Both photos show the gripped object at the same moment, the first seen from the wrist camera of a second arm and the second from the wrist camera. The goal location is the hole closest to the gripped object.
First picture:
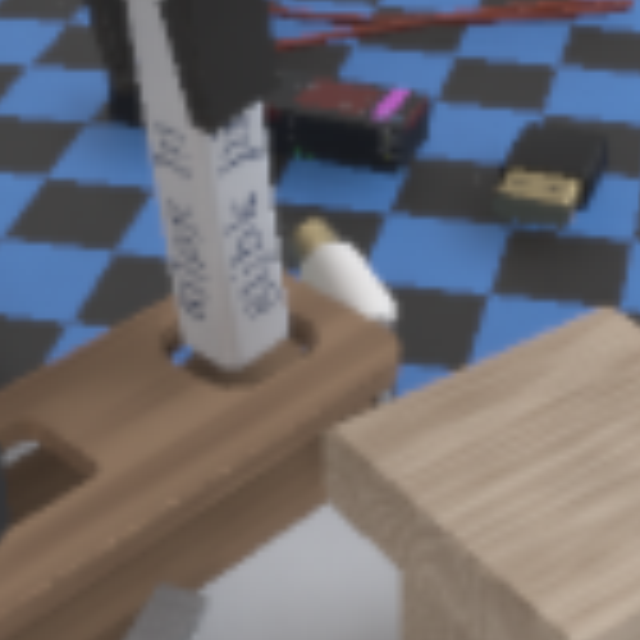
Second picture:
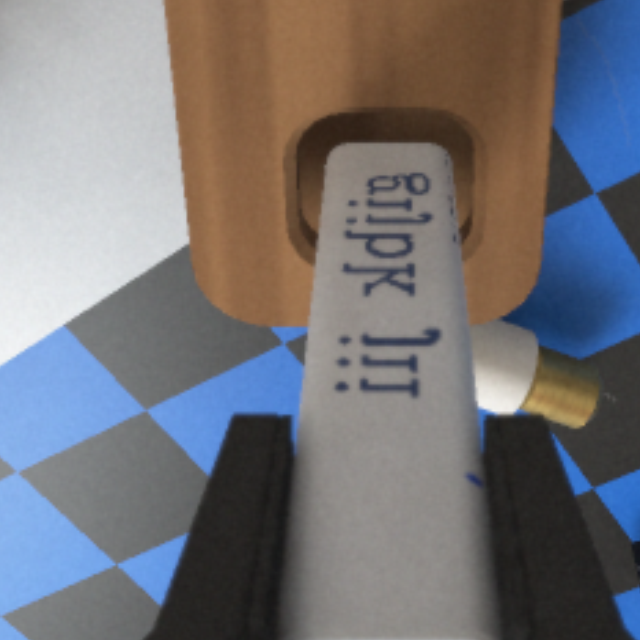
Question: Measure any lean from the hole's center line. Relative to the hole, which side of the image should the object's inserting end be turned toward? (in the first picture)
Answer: Left
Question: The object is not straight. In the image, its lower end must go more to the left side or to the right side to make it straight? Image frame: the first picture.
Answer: left
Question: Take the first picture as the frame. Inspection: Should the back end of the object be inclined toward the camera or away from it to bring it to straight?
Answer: The back end should be inclined 3° away from the camera.
